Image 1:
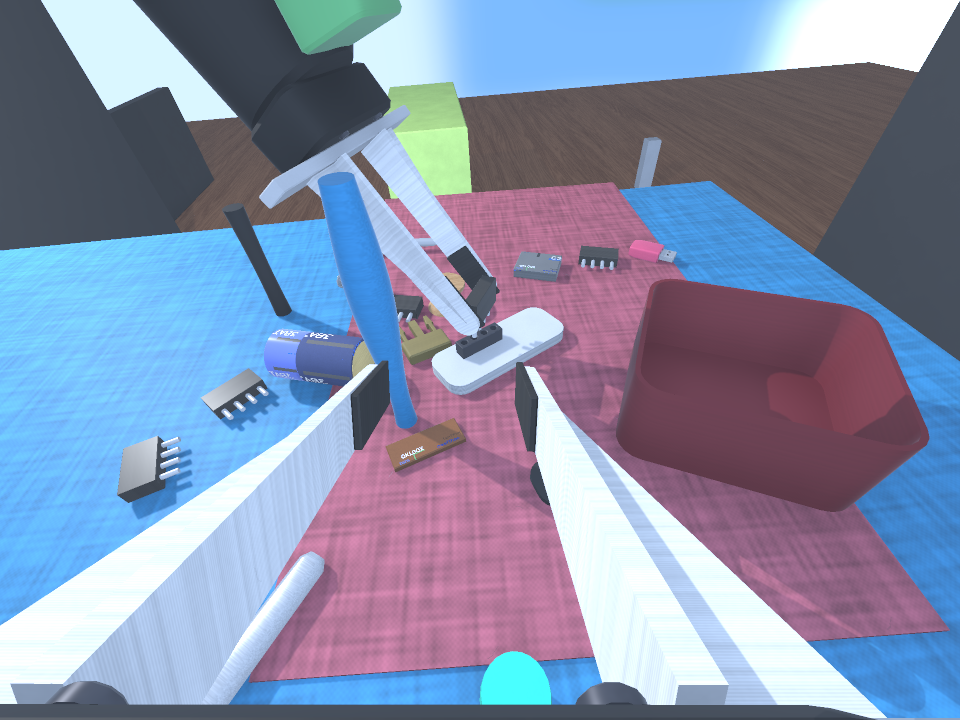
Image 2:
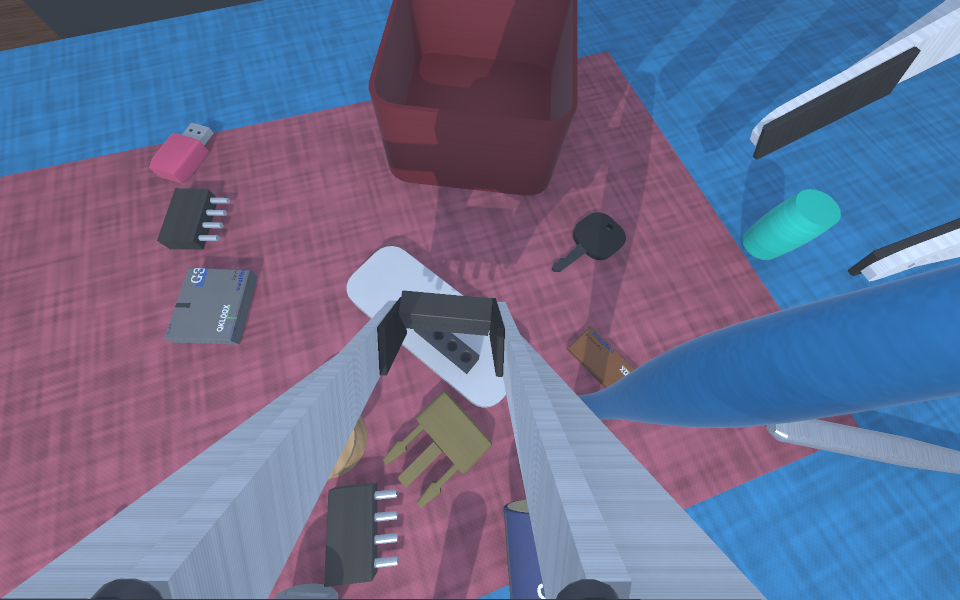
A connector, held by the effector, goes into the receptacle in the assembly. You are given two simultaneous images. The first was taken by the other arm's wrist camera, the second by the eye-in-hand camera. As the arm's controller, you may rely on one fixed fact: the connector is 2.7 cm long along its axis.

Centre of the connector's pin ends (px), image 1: (481, 325)
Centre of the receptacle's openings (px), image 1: (479, 334)
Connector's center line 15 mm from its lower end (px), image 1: (480, 306)
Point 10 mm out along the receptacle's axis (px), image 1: (478, 323)
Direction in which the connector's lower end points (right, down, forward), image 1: [0.03, 0.72, 0.69]
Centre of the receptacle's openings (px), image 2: (445, 339)
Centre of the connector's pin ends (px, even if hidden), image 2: (449, 328)
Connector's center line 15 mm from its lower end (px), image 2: (447, 316)
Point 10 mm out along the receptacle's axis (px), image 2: (444, 334)
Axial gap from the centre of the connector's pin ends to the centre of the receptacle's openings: 10 mm
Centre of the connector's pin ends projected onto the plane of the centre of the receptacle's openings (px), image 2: (449, 334)
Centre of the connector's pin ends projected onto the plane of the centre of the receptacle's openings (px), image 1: (481, 336)
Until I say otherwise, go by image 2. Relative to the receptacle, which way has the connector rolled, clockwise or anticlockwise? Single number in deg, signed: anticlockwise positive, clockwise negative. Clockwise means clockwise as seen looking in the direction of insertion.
+34
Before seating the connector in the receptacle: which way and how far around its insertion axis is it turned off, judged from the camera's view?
counterclockwise 34°
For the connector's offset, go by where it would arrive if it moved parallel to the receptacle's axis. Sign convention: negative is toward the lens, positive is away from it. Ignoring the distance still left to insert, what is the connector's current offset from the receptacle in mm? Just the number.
2
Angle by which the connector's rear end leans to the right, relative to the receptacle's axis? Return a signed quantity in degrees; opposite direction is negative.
-1
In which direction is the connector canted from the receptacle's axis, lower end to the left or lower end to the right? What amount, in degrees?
1° right
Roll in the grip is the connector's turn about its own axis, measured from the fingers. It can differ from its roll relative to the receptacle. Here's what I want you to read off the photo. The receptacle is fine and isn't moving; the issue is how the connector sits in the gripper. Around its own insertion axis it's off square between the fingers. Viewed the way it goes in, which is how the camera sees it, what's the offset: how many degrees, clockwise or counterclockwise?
5 degrees clockwise
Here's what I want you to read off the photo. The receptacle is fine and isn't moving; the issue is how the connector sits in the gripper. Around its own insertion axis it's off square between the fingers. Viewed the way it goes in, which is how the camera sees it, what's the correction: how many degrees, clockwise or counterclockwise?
5 degrees counterclockwise
